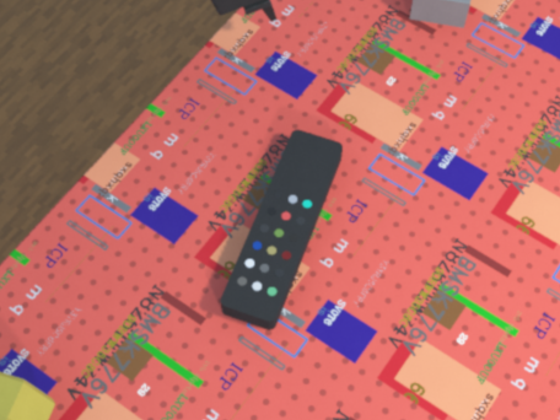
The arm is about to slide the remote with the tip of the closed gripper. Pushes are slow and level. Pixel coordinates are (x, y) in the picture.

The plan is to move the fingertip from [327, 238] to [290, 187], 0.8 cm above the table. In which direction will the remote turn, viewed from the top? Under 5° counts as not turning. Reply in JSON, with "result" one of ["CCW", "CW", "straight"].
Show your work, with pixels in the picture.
In the picture, it goes mostly up.
The center of mass is at [284, 225].
The push's line passes right of the center of mass.
Pushing up, right of the center of mass, turns it counterclockwise.
Answer: {"result": "CCW"}
